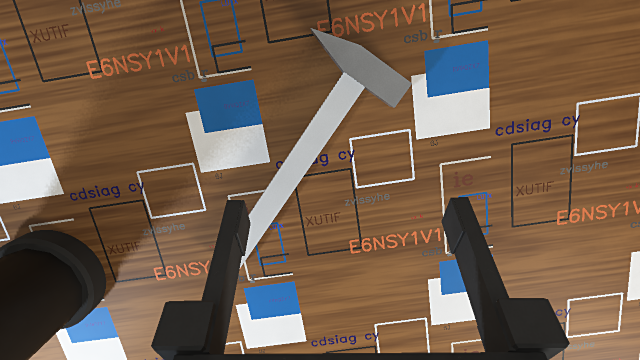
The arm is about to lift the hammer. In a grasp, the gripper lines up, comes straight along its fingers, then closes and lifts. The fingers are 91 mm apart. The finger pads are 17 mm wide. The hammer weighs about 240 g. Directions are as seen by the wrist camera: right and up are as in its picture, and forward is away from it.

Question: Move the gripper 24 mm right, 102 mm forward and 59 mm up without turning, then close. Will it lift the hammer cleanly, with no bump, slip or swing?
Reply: No
